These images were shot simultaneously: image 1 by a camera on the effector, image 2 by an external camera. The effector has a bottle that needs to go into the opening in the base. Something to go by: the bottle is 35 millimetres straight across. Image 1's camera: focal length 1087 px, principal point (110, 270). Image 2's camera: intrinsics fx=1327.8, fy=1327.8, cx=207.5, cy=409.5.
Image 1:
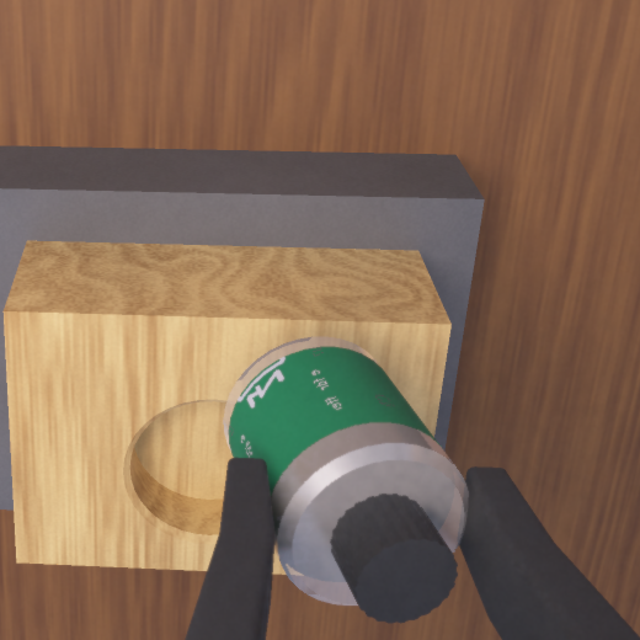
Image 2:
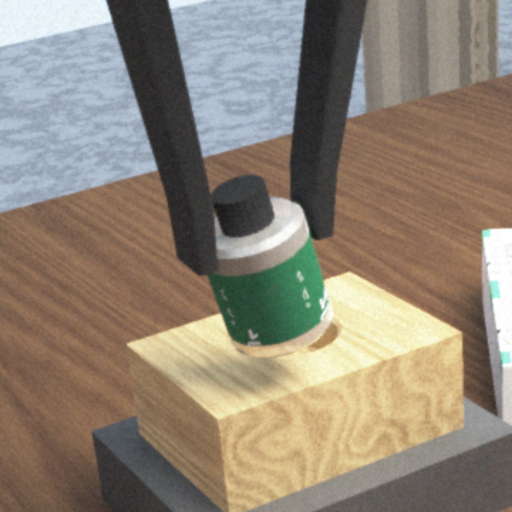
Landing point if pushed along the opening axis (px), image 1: (296, 362)
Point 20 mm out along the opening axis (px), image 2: (279, 280)
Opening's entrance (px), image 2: (284, 331)
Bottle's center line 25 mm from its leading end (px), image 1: (345, 478)
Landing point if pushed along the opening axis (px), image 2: (286, 377)
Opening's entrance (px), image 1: (211, 474)
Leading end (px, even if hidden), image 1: (303, 406)
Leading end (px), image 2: (282, 330)

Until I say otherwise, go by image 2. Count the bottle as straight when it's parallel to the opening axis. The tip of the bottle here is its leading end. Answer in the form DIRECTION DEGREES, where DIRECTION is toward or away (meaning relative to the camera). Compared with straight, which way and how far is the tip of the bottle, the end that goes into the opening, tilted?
away 6.7

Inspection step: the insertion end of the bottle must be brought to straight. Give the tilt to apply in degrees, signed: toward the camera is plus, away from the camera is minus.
6.7°
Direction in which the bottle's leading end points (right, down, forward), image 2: [0.29, 0.78, 0.55]

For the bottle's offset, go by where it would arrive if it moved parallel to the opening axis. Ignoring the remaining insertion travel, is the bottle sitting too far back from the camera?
No.

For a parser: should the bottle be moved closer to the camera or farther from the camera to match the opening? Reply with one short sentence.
It should be moved farther from the camera.
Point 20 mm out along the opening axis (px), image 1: (212, 529)

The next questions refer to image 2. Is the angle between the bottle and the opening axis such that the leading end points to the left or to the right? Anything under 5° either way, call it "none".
Right

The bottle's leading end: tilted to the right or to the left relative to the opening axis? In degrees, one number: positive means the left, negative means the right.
-11.0
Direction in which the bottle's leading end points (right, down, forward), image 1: [-0.16, -0.42, 0.89]

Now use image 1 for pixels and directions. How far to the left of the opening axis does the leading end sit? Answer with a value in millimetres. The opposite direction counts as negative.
-21.3
